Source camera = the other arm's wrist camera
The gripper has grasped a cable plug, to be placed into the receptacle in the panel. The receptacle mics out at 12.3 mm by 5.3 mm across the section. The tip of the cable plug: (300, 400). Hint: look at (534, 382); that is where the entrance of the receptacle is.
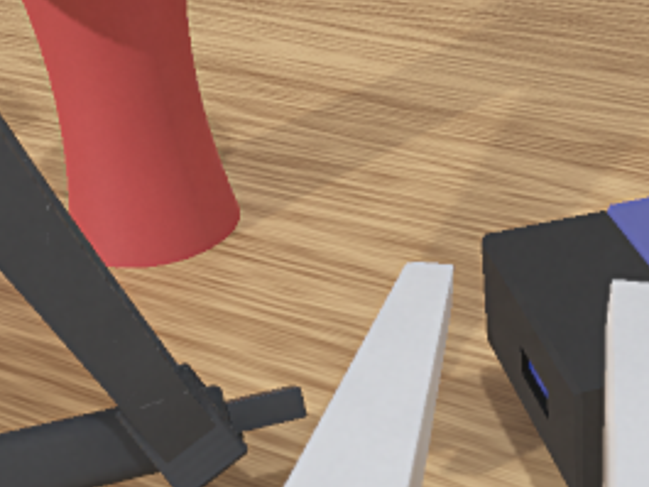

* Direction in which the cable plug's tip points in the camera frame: [0.95, -0.22, 0.23]
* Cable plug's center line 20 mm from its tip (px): (165, 432)
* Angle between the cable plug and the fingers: 65 degrees
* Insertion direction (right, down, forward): [0.96, -0.20, 0.21]
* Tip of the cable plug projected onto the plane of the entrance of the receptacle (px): (514, 353)
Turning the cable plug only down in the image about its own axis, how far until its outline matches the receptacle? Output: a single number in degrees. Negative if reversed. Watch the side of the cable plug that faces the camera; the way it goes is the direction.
33
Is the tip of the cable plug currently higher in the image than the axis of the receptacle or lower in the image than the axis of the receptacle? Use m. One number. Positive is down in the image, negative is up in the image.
-0.005
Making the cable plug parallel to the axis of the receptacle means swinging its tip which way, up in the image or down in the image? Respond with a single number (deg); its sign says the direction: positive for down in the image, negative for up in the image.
1
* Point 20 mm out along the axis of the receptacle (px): (403, 411)
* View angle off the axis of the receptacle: 76 degrees
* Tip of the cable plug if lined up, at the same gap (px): (311, 432)
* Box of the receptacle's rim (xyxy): [520, 345, 548, 420]
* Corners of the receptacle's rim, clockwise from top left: (520, 345), (547, 391), (548, 420), (521, 373)
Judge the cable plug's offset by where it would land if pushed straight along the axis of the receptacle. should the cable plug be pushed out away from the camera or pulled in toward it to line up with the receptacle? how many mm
pulled in toward the camera, 8 mm
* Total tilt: 1 degree
